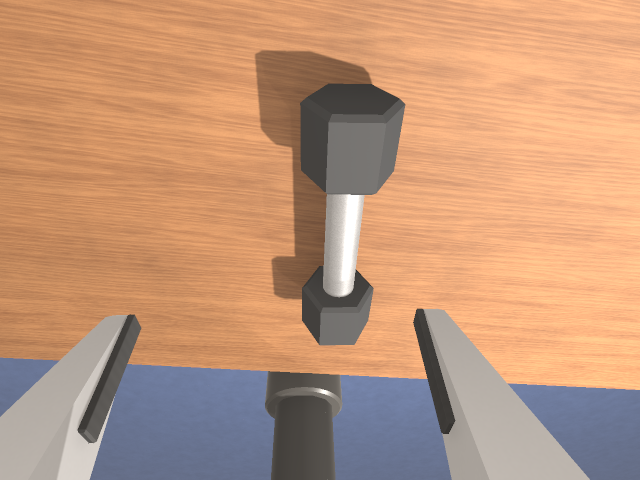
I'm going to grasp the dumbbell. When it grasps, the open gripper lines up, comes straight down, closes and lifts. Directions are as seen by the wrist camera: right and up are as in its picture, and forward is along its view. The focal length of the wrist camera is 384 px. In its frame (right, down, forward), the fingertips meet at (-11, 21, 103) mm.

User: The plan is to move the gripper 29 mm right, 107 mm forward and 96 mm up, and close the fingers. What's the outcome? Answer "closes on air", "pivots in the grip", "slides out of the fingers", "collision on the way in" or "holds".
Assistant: pivots in the grip

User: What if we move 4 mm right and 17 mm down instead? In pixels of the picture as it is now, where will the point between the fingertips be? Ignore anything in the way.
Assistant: (291, 381)

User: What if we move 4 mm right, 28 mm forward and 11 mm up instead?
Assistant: (298, 270)
